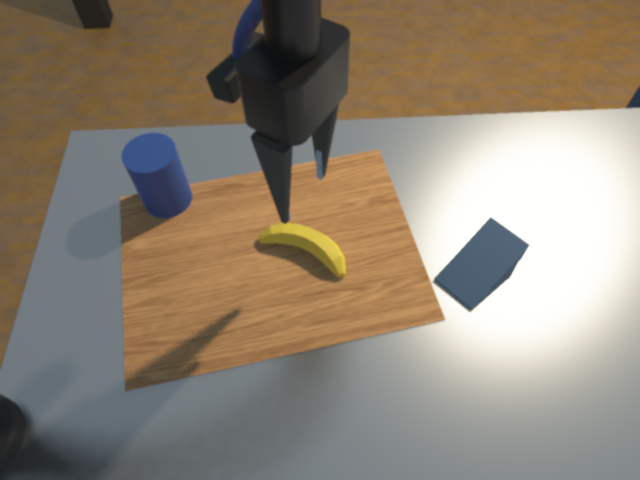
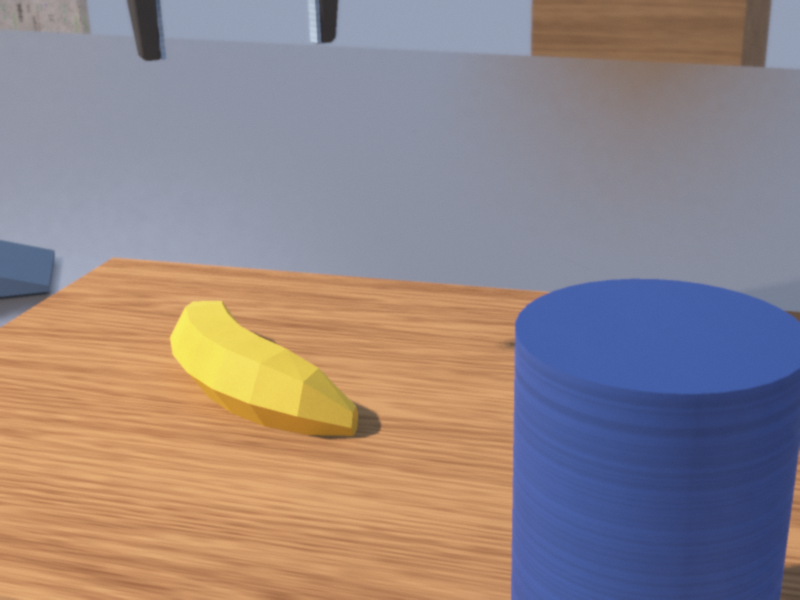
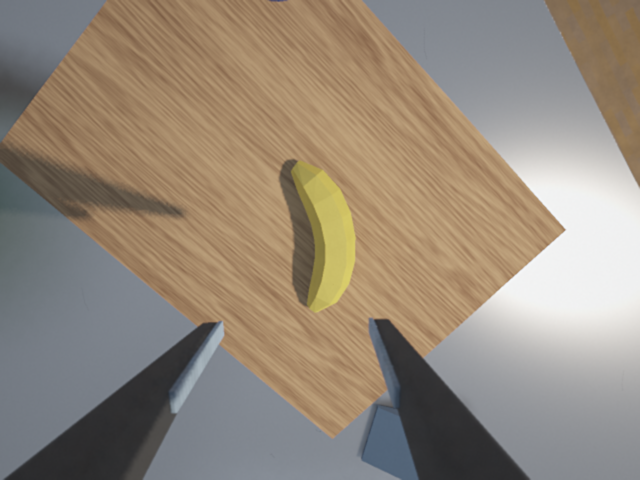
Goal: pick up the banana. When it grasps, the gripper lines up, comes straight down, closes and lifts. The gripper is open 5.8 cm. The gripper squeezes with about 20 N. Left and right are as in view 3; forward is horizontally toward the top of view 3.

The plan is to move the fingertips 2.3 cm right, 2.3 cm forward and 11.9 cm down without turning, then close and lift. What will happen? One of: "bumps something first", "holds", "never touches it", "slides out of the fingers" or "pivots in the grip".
holds

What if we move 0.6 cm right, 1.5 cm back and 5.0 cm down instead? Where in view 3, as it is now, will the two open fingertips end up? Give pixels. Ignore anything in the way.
(261, 311) and (363, 309)

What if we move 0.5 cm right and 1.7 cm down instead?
(245, 311) and (373, 308)

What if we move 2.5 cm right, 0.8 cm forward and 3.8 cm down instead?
(292, 278) and (405, 276)

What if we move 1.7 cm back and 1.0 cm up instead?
(218, 381) and (371, 378)
